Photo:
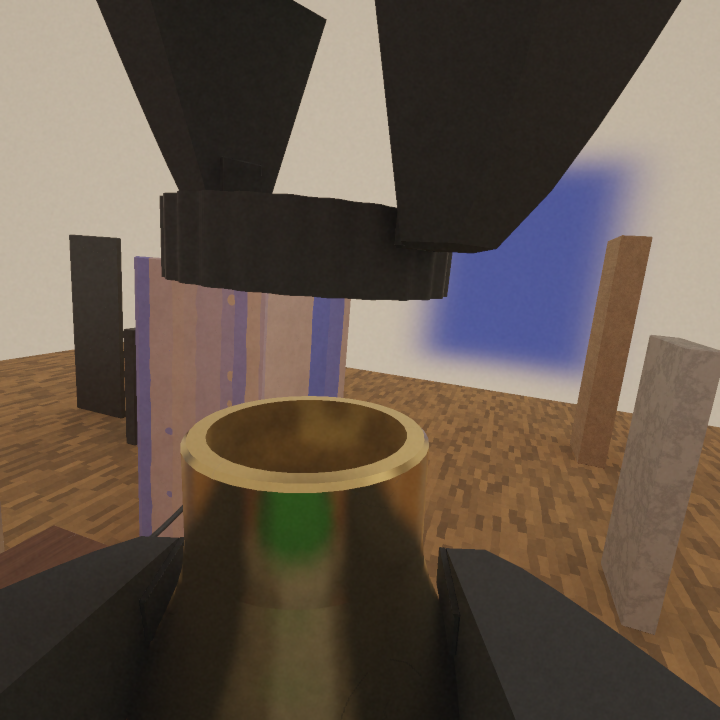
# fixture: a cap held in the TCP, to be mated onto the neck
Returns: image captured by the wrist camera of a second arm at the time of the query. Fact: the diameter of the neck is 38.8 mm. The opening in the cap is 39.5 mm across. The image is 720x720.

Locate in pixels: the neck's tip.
x=309, y=428

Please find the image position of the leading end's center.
x=310, y=283

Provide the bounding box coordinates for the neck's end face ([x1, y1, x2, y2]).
[186, 396, 423, 483]

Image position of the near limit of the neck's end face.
x=308, y=483

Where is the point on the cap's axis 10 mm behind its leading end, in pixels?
x=313, y=221

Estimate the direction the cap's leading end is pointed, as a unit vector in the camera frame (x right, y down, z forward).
[-0.08, 0.97, 0.22]

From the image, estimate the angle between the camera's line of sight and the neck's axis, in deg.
69°

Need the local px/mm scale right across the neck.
6.2

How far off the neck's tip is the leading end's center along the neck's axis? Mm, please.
23.2 mm

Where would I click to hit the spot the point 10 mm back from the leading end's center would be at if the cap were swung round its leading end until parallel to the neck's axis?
x=311, y=221

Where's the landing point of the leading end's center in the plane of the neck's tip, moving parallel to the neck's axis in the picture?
x=308, y=416

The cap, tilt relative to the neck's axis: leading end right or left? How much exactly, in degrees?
left, 2°

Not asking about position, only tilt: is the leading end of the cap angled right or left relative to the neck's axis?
left

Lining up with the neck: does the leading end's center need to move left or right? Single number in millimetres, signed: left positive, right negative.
-0.1

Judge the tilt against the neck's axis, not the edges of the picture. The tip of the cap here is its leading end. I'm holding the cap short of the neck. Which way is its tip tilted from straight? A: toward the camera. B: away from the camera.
B

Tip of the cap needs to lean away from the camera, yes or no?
No

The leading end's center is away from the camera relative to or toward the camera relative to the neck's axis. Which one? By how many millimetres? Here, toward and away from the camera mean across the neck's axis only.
away, 6.0 mm
